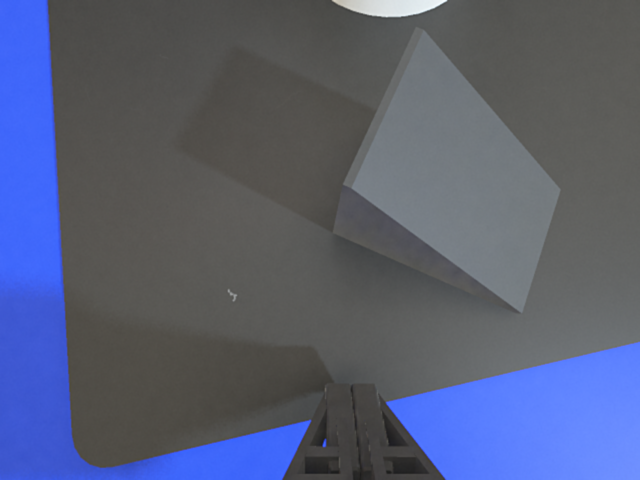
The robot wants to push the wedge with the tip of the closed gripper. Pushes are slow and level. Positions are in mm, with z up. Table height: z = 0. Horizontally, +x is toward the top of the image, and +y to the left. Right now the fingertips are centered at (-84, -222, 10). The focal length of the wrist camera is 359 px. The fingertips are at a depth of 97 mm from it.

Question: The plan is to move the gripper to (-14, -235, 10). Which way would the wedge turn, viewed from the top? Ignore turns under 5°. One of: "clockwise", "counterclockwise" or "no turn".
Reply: clockwise

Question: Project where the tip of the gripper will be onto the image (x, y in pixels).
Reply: (388, 159)
